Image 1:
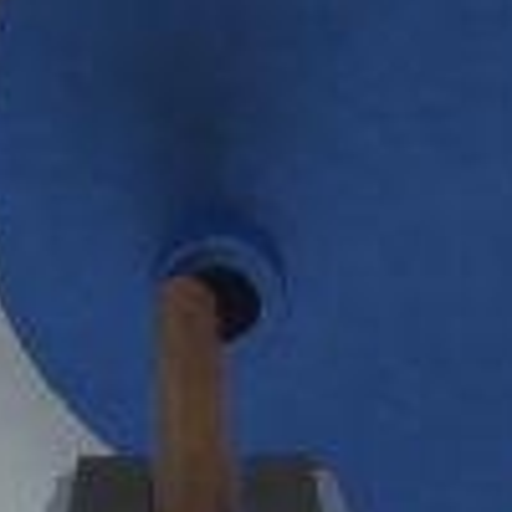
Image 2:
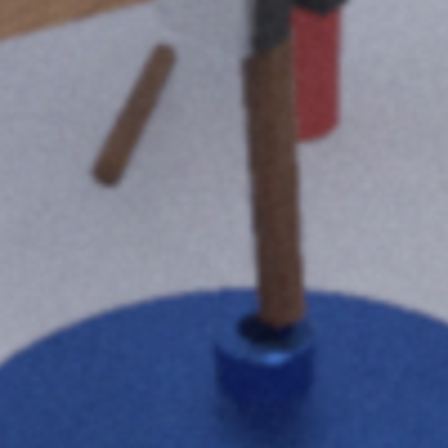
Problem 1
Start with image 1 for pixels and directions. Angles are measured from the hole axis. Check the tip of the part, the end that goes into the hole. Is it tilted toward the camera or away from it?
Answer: Toward the camera
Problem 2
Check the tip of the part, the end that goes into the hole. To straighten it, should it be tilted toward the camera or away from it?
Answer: Away from it
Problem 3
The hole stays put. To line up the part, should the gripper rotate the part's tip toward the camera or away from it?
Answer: Rotate the tip 2° away from the camera.
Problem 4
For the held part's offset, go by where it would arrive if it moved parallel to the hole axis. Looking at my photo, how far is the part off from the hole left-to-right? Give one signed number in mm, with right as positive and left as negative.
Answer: -3.3 mm
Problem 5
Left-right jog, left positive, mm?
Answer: -3.3 mm
